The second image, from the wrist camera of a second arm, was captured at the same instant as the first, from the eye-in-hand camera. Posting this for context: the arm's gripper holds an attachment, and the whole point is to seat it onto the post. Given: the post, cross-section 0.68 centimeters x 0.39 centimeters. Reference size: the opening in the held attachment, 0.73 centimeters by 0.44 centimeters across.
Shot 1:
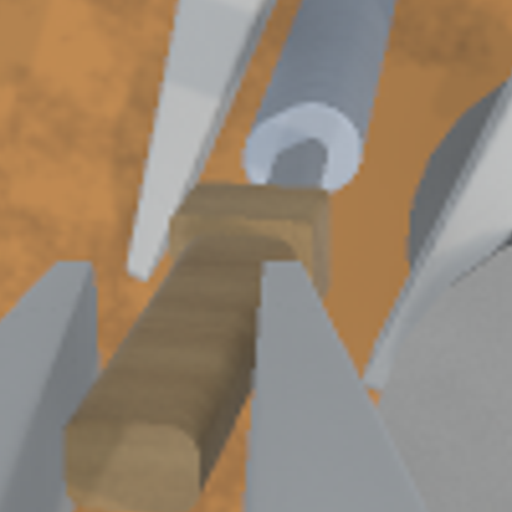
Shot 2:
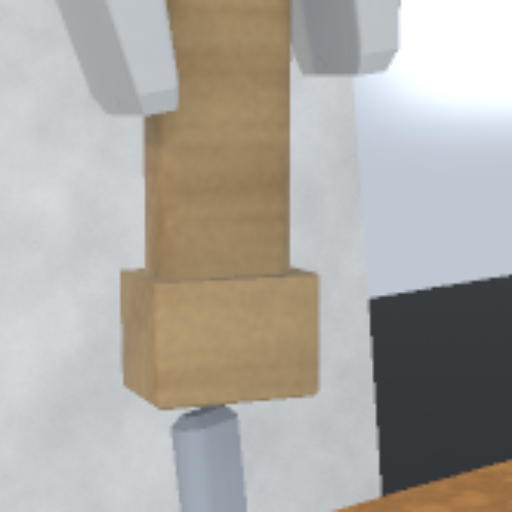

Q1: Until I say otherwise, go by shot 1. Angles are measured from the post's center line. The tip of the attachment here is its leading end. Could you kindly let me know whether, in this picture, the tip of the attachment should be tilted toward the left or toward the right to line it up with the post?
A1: The tip should be tilted toward the left.

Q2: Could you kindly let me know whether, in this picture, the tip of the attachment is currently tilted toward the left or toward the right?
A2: The tip is tilted toward the right.

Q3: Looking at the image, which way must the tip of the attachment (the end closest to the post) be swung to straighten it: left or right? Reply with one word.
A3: left

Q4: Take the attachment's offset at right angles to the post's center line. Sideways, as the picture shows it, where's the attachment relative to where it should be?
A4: Too far left

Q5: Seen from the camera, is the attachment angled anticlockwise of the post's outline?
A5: No

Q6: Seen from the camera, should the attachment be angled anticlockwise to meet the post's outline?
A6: Yes
